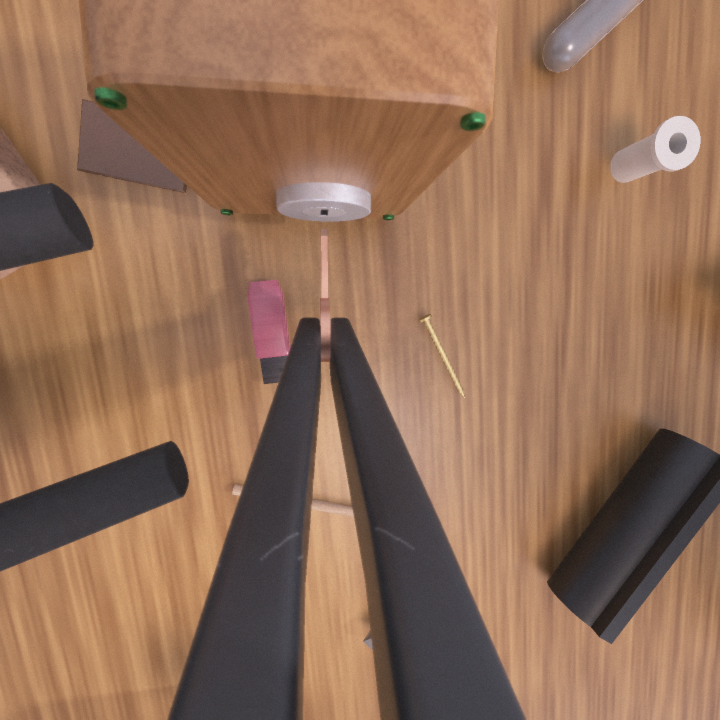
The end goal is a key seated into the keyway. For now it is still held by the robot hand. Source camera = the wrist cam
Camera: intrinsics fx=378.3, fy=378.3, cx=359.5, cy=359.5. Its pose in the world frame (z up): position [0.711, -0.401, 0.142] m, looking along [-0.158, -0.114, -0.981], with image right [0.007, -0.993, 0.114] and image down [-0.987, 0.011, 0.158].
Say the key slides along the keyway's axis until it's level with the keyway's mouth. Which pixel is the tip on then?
(323, 214)

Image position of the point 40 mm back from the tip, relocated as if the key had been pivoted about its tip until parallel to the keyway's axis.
(324, 342)

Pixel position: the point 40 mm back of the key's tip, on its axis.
(324, 342)

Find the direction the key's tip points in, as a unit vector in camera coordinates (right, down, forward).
[0.01, -0.99, -0.16]

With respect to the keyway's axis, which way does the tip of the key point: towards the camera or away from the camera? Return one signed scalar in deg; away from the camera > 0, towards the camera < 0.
0

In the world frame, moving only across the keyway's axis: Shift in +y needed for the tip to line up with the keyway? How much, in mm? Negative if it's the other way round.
-0.1

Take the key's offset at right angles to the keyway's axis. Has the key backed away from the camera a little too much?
Yes

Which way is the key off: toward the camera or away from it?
Away from the camera, 2.8 mm.

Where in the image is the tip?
(324, 229)

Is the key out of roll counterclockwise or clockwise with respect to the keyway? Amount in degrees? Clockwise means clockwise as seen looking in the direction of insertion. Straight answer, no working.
0°

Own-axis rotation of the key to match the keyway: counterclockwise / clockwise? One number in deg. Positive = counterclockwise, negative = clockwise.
0

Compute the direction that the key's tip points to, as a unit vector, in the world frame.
[1.00, 0.00, 0.00]

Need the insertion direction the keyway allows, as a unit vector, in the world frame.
[1.00, 0.00, 0.00]

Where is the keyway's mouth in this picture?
(324, 212)

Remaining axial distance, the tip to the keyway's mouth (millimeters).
5.1 mm

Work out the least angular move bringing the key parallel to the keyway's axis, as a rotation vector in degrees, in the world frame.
[0, 0, 0]
